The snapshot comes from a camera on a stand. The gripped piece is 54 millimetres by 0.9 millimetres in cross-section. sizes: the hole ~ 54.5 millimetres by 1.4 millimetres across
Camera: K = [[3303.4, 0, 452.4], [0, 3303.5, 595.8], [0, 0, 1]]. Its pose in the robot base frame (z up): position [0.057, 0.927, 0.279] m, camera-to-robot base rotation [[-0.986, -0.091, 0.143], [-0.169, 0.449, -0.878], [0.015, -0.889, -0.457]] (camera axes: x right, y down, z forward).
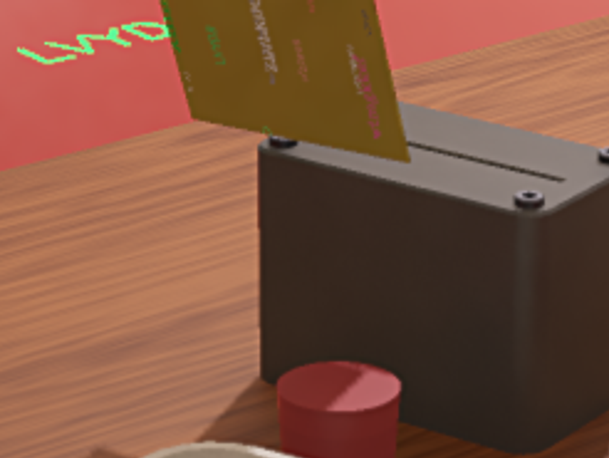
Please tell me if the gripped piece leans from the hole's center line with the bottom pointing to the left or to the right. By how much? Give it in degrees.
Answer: 11 degrees right
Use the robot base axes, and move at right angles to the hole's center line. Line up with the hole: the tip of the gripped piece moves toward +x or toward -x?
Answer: -x
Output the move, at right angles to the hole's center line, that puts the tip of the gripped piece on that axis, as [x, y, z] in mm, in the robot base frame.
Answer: [-29.6, -6.2, 0.0]
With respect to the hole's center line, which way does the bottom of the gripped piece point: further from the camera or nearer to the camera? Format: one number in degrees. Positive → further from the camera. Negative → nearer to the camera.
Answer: 14
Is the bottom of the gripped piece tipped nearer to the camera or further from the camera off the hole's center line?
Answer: further
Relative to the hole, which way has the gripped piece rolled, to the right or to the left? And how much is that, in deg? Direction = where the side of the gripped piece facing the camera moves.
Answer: 1 degree right
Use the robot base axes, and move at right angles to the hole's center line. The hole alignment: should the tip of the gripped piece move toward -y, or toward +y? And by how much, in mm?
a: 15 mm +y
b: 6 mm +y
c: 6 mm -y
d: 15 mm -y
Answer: c
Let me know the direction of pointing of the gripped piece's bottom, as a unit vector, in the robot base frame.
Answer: [-0.15, -0.27, -0.95]
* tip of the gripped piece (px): (299, 140)
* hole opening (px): (448, 153)
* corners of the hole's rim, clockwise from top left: (340, 128), (344, 126), (560, 178), (556, 180)
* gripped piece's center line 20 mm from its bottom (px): (278, 57)
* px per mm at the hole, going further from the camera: 1.7
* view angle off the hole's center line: 70 degrees
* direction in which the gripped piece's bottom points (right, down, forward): [0.18, 0.74, 0.65]
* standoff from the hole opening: 3 mm
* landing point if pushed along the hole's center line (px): (299, 152)
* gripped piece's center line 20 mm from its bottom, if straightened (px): (298, 45)
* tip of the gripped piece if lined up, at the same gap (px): (448, 140)
